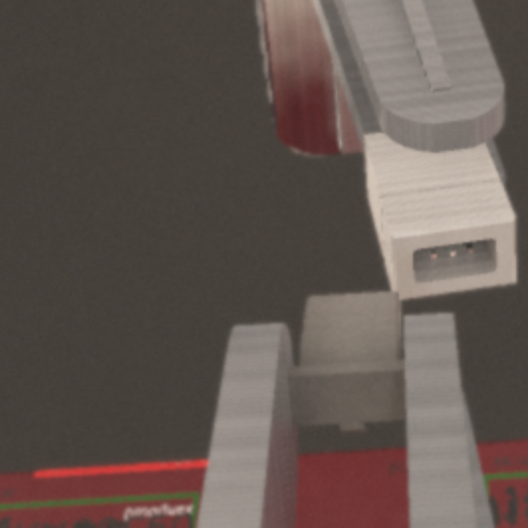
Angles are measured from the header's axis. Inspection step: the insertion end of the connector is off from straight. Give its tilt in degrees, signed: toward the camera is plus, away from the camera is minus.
-16°
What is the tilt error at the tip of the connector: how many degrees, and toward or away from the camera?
16° away from the camera
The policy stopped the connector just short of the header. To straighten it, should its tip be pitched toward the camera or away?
Its tip should be pitched toward the camera.
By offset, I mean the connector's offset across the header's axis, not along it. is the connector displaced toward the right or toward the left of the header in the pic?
toward the left
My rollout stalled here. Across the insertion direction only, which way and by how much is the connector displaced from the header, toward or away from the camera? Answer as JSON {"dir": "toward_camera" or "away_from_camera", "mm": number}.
{"dir": "toward_camera", "mm": 13}
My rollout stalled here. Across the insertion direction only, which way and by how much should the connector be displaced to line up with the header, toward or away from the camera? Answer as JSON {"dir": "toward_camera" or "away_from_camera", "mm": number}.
{"dir": "away_from_camera", "mm": 13}
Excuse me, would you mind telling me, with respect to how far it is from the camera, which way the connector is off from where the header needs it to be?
Too near the camera
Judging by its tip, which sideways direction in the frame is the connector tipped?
Right
